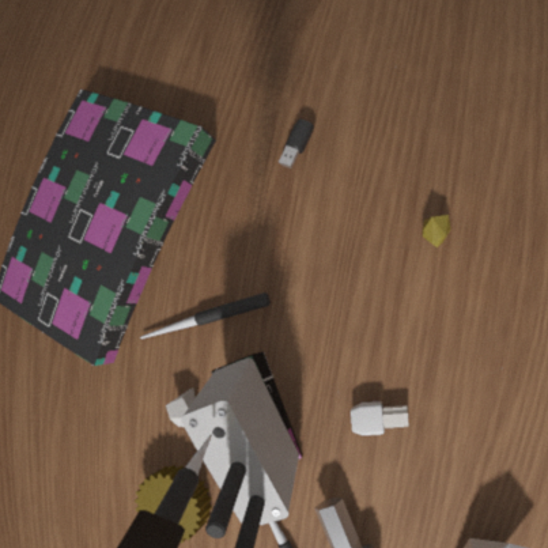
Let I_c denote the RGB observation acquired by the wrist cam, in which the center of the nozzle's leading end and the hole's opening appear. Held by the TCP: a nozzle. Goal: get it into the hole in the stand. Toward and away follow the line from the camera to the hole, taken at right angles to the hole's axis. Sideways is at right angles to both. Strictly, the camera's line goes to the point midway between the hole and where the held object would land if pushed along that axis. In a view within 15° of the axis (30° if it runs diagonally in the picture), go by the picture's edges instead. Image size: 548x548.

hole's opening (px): (218, 432)
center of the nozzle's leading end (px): (210, 435)
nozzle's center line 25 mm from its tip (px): (198, 457)
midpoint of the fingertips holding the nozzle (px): (159, 532)
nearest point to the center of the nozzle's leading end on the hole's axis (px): (214, 440)
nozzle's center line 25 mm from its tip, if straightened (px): (195, 463)
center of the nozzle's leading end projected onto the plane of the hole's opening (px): (215, 427)
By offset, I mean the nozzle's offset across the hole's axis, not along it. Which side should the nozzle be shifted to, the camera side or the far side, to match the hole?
The far side, 2 mm.
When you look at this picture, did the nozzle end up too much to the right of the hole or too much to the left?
left
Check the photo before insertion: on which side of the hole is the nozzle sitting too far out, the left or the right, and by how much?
The left, 3 mm
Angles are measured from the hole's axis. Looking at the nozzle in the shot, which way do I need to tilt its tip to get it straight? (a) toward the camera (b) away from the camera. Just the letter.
a
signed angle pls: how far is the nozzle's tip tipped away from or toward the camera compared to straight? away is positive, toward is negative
+7.9°
